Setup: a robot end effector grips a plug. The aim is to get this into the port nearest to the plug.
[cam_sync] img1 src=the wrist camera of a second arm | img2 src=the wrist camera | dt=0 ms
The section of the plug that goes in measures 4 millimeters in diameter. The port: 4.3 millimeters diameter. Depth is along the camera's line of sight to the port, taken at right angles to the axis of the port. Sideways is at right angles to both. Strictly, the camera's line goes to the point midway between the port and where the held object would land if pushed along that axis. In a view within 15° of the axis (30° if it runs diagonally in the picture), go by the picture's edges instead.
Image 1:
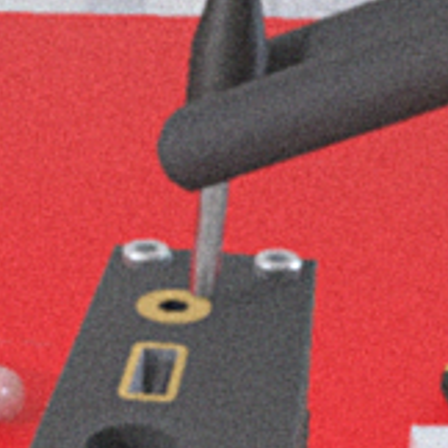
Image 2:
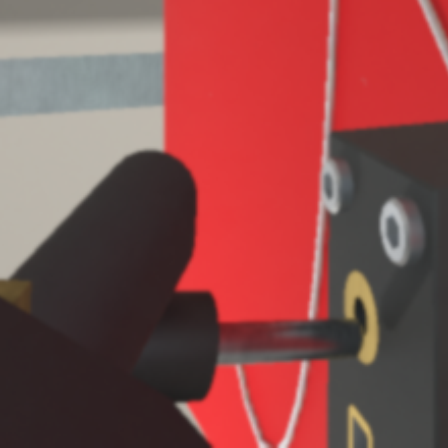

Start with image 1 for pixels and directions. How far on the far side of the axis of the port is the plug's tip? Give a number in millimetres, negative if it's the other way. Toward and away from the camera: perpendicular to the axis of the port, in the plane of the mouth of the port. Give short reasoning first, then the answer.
Image 1: leading end at (202, 296), port at (173, 306)
Image 2: leading end at (358, 337), port at (360, 316)
Let g be the gap along the axis, d the offset away from image 1's camera, and s the offset to the right in image 1
s ≈ 3.8 mm
In image 1 it looks 1.3 mm out along the axis: 0.9 g + 0.44 d = 1.3
In image 2 it looks 2.1 mm across the axis (down is positive): -0.95 d + 0.32 s = 2.1
Solving: g = 1.9 mm, d = -0.9 mm
Final answer: -0.9
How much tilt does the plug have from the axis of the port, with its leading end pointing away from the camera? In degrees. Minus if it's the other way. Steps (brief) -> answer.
If it were straight, the plug would be seen about 64° from end-on
It's seen about 74° from end-on
Its back end leans 74 - 64 = 10° away from the camera, so its leading end points toward the camera
Final answer: -10
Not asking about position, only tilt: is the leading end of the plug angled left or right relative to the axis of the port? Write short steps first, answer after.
Leading end at (202, 296)
30 mm back along its center line: (226, 71)
If it were straight, that would be at (210, 79)
The difference has a component of 17.0 px right
At about 7.96 px/mm, that's 17.0 / 7.96 = 2.1 mm
Its back end leans asin(2.1 / 30) = 4° that way, so its leading end points left
Final answer: Left
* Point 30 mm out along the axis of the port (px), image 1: (179, 90)
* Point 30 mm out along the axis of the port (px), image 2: (92, 368)
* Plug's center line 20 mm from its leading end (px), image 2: (184, 345)
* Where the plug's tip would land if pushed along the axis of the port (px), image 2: (374, 334)
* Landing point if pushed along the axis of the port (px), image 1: (202, 310)
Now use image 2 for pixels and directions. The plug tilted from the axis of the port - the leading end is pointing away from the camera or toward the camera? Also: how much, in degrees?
Away, 7 degrees
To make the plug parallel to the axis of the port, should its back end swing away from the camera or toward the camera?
Away
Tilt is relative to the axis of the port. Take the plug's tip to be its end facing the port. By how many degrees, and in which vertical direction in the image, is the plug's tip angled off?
7° down
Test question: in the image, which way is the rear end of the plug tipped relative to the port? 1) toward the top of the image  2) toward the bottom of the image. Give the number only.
1
